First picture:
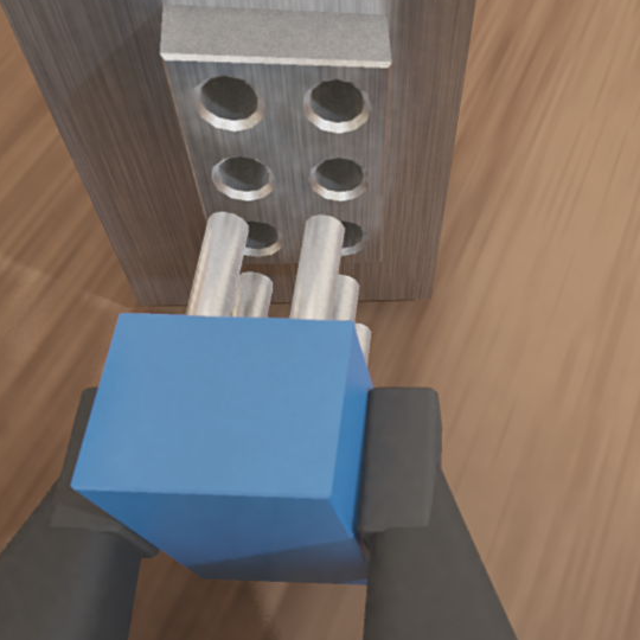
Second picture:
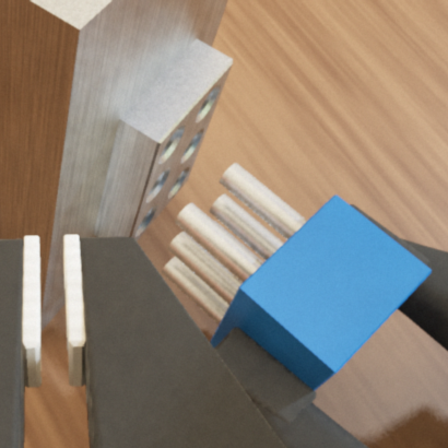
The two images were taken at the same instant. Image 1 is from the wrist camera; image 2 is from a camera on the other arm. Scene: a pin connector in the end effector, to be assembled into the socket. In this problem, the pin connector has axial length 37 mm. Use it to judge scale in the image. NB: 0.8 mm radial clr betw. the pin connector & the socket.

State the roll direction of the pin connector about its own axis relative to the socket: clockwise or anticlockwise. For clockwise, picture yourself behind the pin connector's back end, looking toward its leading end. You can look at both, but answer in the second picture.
Anticlockwise

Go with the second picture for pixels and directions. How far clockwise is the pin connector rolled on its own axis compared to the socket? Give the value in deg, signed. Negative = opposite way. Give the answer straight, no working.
-9

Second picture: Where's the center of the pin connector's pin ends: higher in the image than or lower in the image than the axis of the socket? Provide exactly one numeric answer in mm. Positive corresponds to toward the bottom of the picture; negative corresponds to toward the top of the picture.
7

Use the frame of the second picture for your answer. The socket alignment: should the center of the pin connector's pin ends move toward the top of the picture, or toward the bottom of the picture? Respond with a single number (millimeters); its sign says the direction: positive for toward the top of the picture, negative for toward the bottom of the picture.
7

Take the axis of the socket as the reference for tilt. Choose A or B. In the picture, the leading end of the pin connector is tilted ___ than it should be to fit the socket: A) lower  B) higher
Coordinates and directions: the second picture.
B

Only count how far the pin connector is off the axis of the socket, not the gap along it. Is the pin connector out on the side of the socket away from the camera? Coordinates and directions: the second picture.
Yes

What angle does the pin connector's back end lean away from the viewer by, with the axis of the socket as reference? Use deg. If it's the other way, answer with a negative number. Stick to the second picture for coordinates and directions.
-5

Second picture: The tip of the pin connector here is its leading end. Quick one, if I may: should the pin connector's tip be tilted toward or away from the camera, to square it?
Toward
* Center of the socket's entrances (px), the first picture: [292, 179]
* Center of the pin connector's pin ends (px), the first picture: [298, 283]
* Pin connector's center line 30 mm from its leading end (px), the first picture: [263, 488]
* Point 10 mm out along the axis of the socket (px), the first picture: [294, 242]
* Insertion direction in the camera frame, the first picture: [-0.13, -0.91, 0.40]
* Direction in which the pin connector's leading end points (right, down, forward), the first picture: [0.04, -0.91, 0.42]
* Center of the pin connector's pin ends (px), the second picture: [196, 221]
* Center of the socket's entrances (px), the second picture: [175, 165]
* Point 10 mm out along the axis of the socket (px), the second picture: [221, 193]
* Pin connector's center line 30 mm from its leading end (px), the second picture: [316, 326]
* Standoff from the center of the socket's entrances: 8 mm
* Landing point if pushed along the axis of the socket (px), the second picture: [163, 200]
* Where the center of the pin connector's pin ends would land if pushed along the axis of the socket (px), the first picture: [297, 236]
